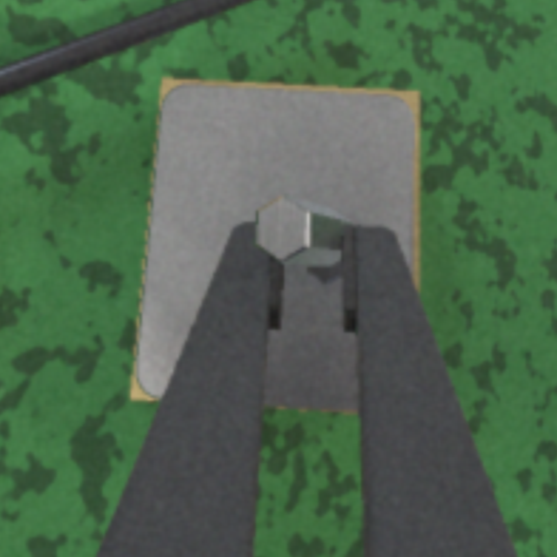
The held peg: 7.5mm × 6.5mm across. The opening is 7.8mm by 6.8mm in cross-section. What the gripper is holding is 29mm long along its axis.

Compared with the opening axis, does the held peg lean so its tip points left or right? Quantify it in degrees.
right, 12 degrees

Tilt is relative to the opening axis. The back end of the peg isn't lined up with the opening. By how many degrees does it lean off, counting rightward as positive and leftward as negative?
-12°

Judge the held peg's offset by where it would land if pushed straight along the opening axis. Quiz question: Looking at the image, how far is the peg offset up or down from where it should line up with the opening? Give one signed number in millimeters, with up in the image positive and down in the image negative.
+4.8 mm

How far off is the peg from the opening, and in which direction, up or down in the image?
4.8 mm up

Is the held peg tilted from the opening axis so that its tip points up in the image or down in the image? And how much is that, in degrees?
down, 3 degrees

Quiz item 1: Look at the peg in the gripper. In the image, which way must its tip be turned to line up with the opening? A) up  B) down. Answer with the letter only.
A

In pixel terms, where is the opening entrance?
[327, 261]

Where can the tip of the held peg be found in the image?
[330, 236]

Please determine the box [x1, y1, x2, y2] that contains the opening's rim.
[307, 237, 347, 284]

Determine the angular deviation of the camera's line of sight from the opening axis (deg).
3 degrees

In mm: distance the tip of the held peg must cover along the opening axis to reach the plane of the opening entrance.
Can't tell exactly from nearly end-on: probably 33 to 53 mm. A look from the side would help.

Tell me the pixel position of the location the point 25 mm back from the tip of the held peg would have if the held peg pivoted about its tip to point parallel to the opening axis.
[334, 241]

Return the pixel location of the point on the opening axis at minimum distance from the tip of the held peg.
[330, 273]

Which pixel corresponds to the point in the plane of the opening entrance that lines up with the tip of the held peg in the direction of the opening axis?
[327, 231]
